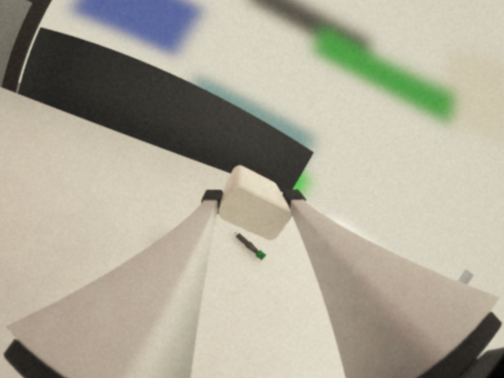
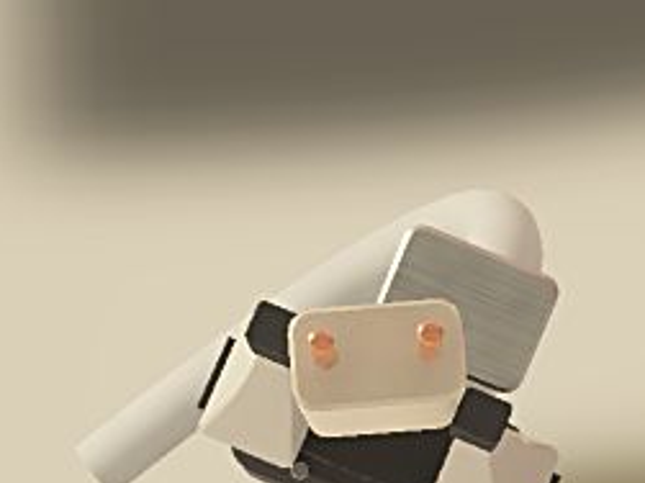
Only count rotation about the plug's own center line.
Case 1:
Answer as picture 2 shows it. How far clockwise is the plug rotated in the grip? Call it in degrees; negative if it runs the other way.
-27.6
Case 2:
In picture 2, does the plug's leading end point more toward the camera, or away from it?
toward
